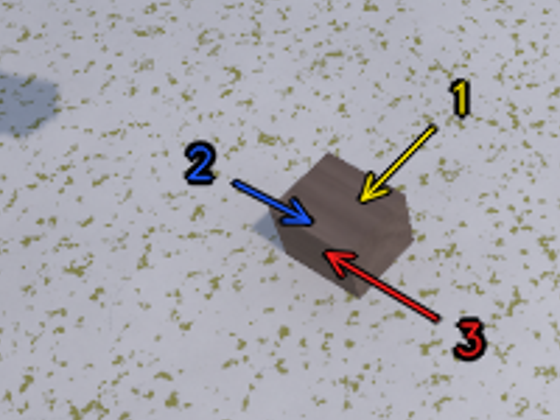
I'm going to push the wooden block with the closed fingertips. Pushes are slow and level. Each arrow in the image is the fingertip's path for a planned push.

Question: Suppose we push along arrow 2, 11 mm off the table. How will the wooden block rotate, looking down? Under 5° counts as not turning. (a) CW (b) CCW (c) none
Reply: b
